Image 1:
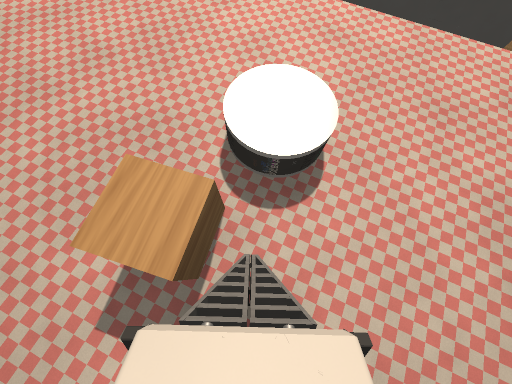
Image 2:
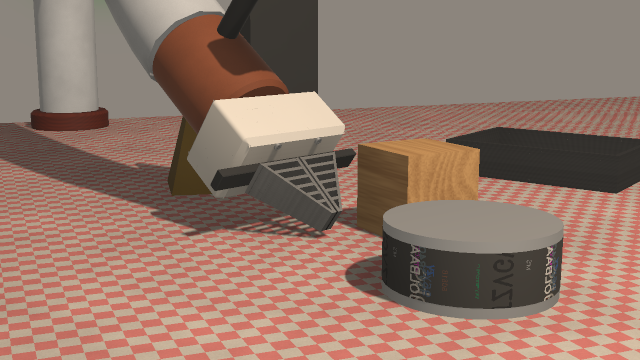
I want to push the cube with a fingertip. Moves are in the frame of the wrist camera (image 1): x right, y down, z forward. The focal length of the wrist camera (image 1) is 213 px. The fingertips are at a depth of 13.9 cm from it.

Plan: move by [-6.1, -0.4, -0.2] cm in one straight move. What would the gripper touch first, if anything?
The cube

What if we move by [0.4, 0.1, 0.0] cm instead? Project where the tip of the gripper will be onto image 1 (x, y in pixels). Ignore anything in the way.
[256, 264]

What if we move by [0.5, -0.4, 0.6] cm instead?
[258, 253]

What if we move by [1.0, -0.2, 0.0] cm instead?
[266, 259]

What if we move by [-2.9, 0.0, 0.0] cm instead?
[205, 262]
